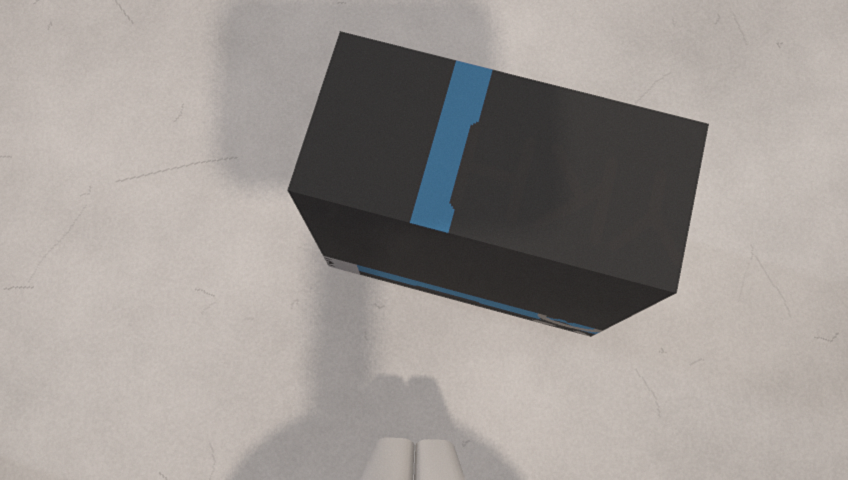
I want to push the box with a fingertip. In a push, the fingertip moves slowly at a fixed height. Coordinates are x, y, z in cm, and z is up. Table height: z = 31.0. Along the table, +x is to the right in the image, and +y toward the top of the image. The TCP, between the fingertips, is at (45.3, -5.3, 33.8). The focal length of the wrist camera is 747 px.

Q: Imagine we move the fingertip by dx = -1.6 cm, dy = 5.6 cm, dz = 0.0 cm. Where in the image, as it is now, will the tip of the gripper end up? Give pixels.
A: (340, 187)

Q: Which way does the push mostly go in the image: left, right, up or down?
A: up

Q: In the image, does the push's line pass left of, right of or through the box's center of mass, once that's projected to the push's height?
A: Left of it

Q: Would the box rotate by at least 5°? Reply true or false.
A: true
